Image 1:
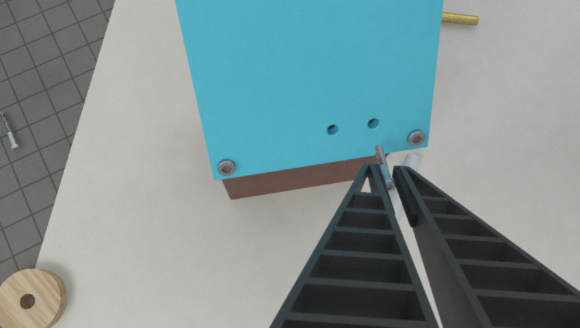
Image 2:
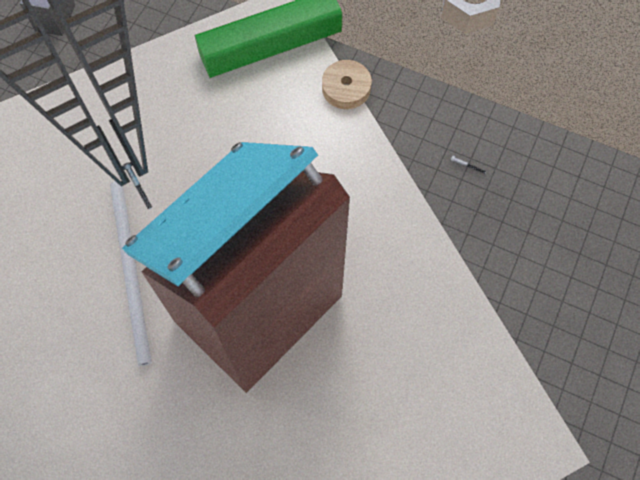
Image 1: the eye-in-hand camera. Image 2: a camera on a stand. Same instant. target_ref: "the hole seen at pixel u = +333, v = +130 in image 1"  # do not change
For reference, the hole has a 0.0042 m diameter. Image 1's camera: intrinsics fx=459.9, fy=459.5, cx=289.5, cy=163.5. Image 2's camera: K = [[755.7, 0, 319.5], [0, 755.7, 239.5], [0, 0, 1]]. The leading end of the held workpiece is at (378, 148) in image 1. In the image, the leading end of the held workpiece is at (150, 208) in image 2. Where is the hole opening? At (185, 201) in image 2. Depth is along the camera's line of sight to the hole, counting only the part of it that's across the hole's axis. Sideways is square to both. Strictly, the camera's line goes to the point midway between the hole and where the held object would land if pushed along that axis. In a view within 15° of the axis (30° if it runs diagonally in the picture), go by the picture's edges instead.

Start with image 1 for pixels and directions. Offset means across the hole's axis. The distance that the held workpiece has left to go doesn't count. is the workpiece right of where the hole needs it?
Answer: yes
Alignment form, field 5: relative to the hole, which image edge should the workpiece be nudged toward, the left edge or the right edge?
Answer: Left edge
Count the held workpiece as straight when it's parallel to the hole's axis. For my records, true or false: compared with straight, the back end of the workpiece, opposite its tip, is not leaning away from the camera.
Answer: True
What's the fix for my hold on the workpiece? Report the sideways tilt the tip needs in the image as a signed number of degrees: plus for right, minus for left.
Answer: -9°
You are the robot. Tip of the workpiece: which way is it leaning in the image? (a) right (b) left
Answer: a
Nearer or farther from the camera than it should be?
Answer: farther
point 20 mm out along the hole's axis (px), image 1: (347, 160)
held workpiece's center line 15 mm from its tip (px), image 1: (384, 170)
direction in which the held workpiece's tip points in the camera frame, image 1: [0.04, -0.52, 0.86]
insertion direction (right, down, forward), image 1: [-0.16, -0.55, 0.82]
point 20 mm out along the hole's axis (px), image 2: (159, 170)
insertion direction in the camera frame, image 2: [0.55, 0.73, 0.41]
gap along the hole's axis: 7.8 mm
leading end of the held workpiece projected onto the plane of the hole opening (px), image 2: (160, 219)
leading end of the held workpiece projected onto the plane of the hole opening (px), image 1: (371, 137)
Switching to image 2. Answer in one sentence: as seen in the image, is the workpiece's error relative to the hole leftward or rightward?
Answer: Its error is leftward.
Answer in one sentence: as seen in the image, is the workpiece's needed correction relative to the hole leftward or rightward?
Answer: Its needed correction is rightward.
